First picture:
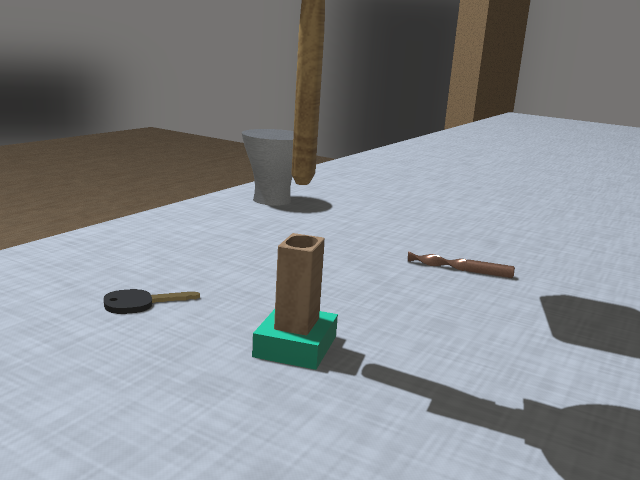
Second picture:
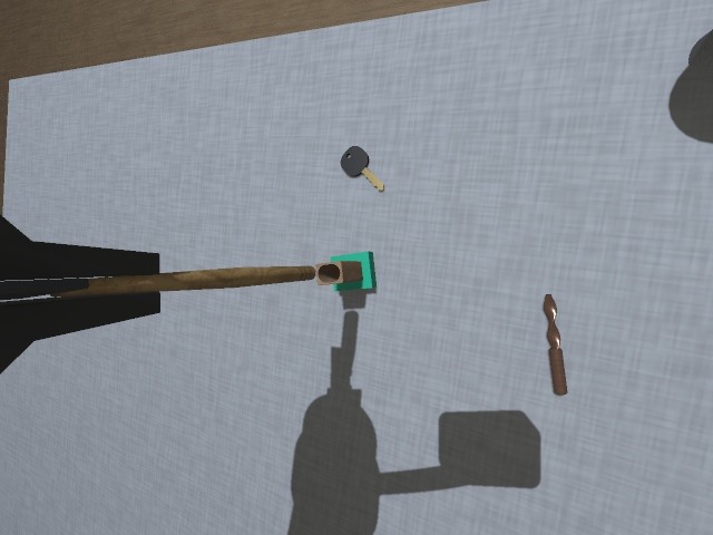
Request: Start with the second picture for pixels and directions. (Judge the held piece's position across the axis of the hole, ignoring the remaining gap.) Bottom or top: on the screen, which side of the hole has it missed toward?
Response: top

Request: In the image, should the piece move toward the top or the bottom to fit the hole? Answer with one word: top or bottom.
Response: bottom

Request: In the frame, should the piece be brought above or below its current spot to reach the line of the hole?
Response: Below

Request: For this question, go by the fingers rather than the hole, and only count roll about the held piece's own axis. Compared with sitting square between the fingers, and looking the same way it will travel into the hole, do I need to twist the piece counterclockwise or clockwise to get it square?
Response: clockwise
